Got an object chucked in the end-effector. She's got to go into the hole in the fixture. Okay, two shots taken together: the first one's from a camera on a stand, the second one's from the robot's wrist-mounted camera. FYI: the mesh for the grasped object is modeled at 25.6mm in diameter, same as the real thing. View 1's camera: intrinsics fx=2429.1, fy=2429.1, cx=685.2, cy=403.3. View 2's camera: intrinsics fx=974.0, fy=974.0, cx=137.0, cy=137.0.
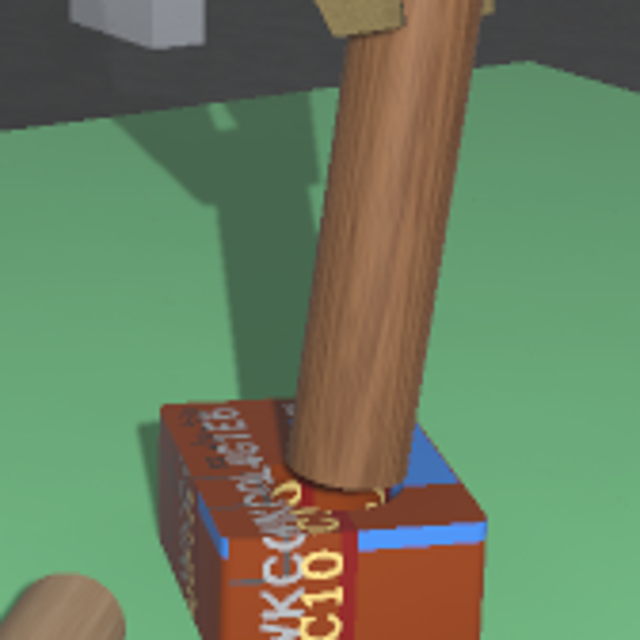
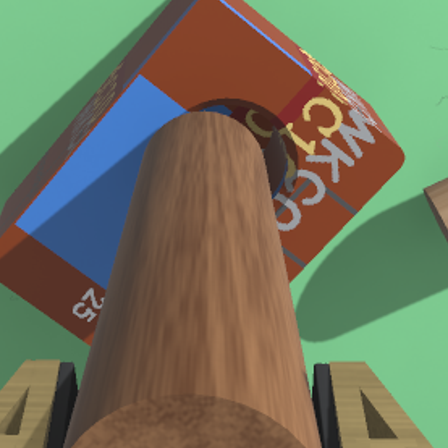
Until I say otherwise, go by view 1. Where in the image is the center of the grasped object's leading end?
(347,465)
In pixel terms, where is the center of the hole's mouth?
(332,482)
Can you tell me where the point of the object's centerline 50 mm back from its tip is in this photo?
(381,241)
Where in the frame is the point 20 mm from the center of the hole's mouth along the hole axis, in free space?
(335,393)
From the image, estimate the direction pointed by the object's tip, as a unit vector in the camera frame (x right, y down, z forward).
[-0.19, 0.92, 0.33]
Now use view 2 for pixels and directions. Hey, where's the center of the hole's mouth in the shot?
(226,167)
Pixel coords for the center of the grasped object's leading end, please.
(203,171)
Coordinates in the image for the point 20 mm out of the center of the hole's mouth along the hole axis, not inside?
(233,204)
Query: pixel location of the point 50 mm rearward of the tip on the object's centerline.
(199,258)
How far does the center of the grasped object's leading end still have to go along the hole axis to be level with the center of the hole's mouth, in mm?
2.4 mm
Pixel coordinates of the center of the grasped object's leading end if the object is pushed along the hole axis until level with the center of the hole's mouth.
(202,167)
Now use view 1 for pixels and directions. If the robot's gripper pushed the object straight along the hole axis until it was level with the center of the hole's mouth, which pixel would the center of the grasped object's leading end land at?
(346,475)
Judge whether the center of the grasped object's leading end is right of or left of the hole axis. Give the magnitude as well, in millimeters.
Right, 2.9 mm
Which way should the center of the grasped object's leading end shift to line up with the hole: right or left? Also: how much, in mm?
Left, 2.9 mm
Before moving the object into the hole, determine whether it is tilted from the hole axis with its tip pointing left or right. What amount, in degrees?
Left, 6 degrees
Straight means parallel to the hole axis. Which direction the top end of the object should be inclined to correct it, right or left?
It should be inclined to the left.
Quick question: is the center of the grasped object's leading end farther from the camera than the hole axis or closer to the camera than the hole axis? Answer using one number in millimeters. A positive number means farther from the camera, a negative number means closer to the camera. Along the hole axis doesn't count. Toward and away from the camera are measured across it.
4.0
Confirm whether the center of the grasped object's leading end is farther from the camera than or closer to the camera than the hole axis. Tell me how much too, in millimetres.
Farther, 4.0 mm
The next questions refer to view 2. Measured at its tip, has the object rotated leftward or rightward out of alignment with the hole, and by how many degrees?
Rightward, 2°
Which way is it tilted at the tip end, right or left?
right
